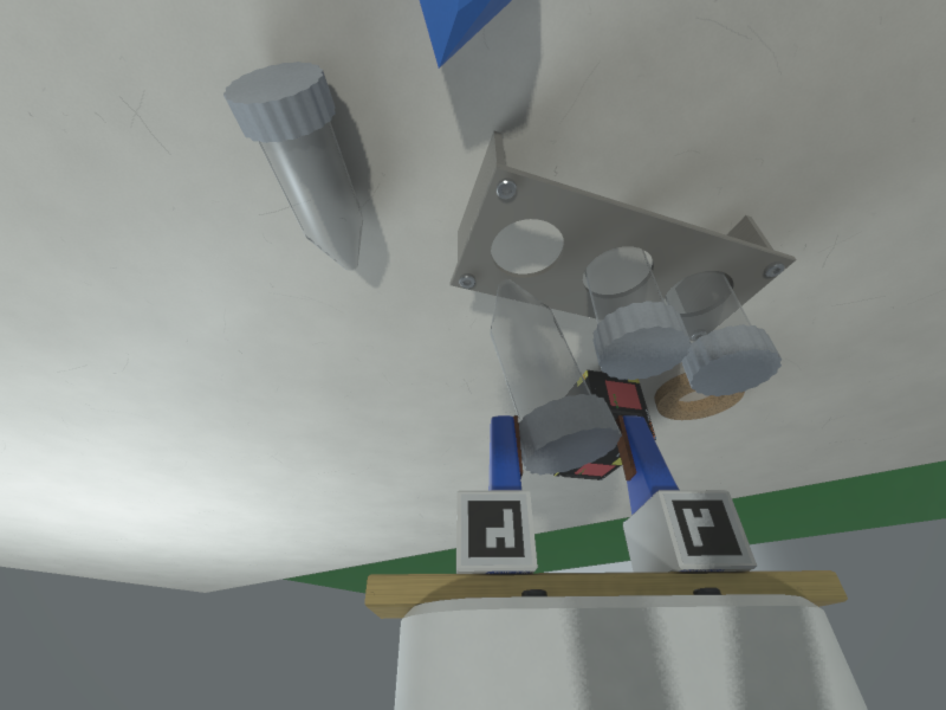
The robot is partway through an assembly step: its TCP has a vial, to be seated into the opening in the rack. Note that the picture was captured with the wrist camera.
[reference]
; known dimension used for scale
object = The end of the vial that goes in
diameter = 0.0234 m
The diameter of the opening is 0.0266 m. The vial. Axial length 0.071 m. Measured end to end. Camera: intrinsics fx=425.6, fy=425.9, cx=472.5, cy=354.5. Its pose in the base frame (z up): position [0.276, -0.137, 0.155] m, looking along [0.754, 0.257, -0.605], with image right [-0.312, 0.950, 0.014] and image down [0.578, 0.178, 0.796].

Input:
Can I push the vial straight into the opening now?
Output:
Not yet. Swing the vial's rear end 12° to the left and 3° toward the viewer, pivoting on its leading end. Shift the vial 9 mm to the right and 12 mm toward the viewer. Then guide it straight in.
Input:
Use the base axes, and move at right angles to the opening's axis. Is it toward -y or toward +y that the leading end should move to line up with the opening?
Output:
+y
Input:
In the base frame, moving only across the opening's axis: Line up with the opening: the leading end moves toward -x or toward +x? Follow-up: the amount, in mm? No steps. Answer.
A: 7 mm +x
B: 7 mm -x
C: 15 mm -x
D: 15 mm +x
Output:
C
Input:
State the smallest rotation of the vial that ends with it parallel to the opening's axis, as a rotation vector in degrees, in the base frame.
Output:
[12, 3, 0]
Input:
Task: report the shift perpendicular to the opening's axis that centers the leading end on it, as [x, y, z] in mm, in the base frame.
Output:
[-15.3, 2.7, 0.0]
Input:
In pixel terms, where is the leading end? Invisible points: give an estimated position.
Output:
[505, 284]
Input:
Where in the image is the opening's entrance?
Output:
[527, 250]
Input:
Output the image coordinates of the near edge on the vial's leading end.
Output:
[504, 279]
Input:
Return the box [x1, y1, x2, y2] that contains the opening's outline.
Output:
[490, 219, 564, 277]
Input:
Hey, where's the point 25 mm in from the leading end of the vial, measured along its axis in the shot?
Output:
[525, 333]
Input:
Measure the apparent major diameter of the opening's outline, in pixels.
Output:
74
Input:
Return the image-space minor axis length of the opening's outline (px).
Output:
57
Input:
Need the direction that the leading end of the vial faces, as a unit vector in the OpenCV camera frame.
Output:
[-0.23, -0.78, 0.58]
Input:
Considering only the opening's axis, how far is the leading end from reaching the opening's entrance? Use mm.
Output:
3 mm
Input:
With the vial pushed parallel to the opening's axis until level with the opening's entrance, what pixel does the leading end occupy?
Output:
[505, 278]
